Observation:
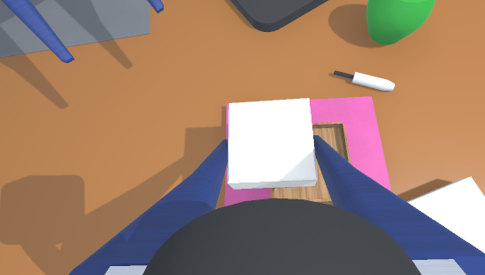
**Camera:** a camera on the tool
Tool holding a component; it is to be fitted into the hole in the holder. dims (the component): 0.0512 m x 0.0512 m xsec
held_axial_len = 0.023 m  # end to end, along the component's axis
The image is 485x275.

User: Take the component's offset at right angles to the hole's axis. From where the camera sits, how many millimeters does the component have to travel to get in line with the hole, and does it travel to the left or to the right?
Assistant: 26.4 mm, to the right
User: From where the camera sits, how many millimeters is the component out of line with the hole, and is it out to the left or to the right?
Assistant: 26.4 mm, to the left
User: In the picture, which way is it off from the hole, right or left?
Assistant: left
